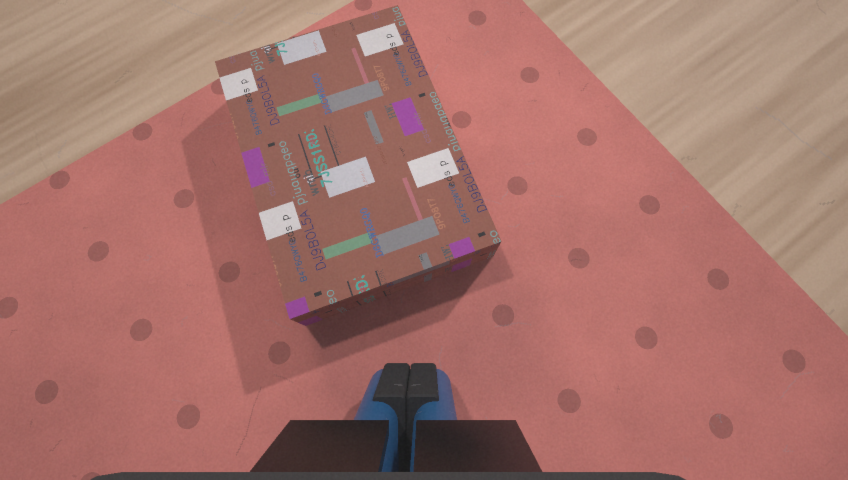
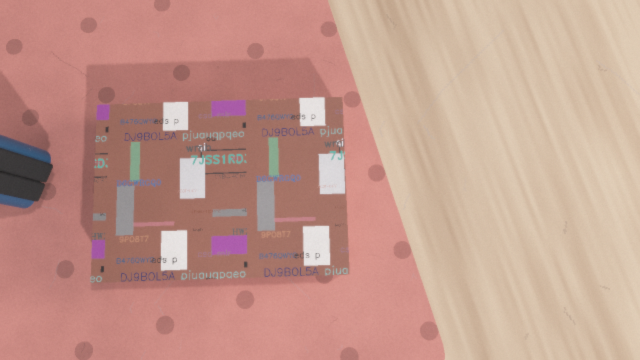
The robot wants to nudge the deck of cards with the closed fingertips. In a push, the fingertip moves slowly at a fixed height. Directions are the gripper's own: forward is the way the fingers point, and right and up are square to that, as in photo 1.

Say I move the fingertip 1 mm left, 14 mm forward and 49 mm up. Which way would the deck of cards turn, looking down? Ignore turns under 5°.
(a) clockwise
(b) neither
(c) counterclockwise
c

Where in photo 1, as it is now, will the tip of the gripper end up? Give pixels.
[409, 241]

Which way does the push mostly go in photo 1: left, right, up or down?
up

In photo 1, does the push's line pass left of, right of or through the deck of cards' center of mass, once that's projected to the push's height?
Right of it

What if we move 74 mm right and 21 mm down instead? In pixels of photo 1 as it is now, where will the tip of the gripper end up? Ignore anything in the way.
[656, 474]

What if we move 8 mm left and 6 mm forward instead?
[385, 397]
